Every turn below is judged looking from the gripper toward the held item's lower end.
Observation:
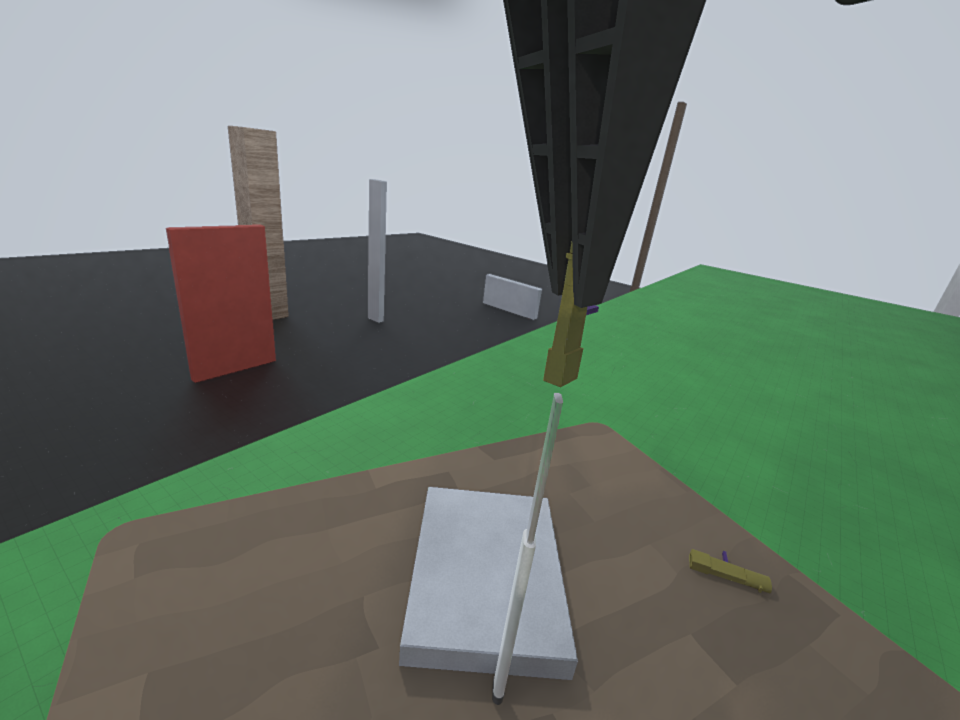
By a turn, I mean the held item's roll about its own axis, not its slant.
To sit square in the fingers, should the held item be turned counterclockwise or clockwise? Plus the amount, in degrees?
27° clockwise

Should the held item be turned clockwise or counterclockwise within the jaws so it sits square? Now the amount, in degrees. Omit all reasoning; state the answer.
27° clockwise
